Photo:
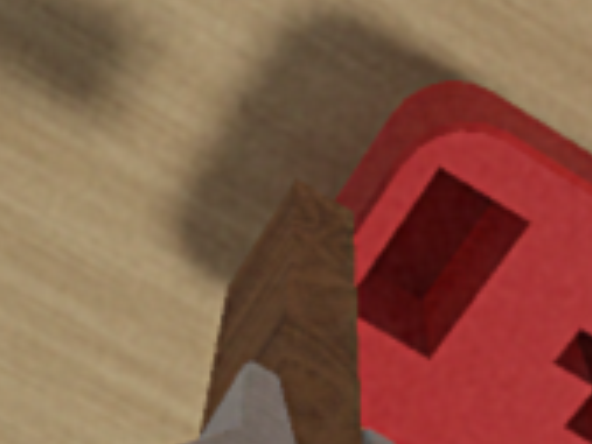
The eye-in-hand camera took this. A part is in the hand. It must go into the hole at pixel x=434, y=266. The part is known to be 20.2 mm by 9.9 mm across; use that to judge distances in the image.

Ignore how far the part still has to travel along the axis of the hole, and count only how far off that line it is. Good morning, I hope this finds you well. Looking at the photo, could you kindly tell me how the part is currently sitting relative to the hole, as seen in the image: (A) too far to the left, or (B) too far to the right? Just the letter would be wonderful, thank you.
A

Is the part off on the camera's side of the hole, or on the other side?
the camera's side

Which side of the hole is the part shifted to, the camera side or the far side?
The camera side, 8 mm.

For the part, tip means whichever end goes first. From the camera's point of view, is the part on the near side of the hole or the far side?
The near side.
